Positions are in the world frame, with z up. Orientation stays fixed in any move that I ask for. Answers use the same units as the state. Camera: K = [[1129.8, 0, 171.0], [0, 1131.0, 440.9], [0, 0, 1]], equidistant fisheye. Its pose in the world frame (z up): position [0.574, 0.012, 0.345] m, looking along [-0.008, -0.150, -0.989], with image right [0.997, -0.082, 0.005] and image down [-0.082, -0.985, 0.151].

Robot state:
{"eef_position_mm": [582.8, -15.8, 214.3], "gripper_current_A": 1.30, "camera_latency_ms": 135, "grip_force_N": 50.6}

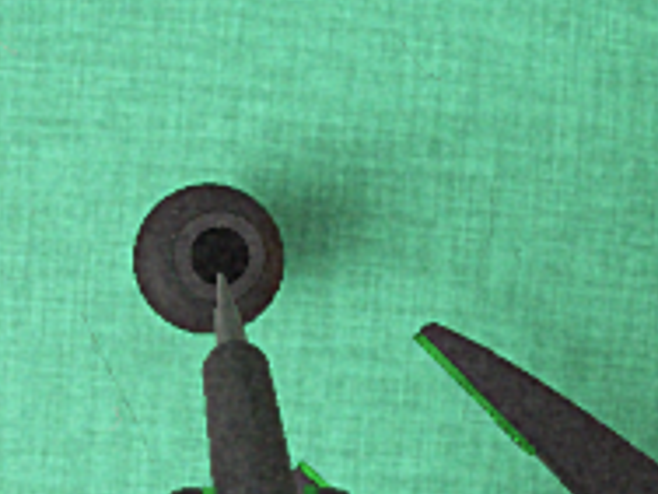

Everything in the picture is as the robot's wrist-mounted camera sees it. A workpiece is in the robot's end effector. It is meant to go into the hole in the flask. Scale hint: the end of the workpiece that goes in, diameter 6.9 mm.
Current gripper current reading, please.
1.30 A

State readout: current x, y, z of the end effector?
[582.8, -15.8, 214.3]

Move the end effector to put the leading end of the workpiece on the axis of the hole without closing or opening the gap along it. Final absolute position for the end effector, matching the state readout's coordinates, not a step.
[583.0, -11.8, 214.3]
